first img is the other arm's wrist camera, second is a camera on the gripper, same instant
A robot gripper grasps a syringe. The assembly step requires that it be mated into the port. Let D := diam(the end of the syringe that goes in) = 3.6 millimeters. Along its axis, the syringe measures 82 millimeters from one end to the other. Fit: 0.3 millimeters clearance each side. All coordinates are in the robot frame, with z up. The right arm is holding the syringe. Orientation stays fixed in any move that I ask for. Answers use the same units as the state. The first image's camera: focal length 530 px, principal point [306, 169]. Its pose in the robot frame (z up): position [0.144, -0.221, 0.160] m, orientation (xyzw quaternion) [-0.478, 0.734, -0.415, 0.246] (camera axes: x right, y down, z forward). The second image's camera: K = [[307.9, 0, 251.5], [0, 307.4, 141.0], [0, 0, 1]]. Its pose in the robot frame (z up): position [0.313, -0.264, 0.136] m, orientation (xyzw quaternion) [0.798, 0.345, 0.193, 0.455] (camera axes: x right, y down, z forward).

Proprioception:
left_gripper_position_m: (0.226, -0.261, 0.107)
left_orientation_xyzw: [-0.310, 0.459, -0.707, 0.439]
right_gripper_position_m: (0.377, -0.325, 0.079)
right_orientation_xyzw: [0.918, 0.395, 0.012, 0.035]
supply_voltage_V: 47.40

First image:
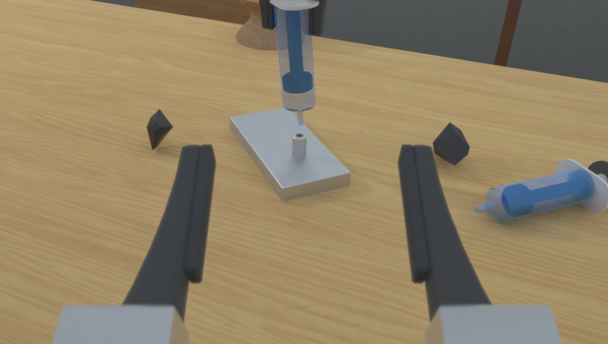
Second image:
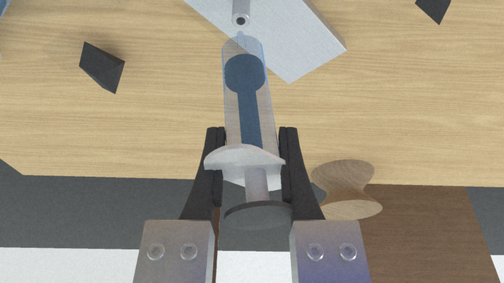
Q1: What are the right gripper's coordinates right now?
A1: (0.377, -0.325, 0.079)
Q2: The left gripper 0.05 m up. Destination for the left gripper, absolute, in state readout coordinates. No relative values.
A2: (0.226, -0.261, 0.157)
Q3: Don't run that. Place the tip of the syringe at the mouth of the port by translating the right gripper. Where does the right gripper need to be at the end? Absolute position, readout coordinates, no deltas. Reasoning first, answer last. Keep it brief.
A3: Now at (0.377, -0.325, 0.079)
Move by (-0.001, 0.001, -0.006)
x: 0.377 - 0.001 = 0.376
y: -0.325 + 0.001 = -0.324
z: 0.079 - 0.006 = 0.073
So: (0.376, -0.324, 0.073)
